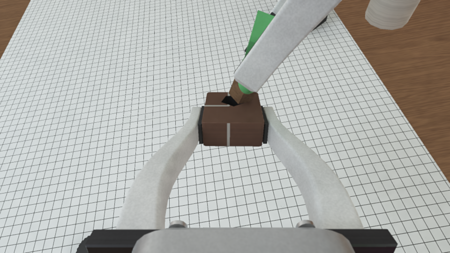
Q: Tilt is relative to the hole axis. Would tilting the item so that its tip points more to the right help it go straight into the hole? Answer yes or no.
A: yes

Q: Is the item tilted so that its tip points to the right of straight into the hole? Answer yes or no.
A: no

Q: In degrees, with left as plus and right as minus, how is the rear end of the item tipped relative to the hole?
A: -15°

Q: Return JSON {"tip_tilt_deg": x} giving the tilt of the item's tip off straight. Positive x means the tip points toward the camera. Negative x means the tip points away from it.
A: {"tip_tilt_deg": -26}

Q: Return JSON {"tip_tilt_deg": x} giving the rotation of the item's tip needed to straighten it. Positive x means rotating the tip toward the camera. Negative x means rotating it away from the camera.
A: {"tip_tilt_deg": 26}

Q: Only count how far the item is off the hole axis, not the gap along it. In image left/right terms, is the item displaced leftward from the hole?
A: No

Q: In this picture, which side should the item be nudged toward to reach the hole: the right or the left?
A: It should be nudged toward the left.

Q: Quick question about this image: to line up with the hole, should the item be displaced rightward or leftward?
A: It should be displaced leftward.

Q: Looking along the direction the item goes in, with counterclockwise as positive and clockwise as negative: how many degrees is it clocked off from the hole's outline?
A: -9°
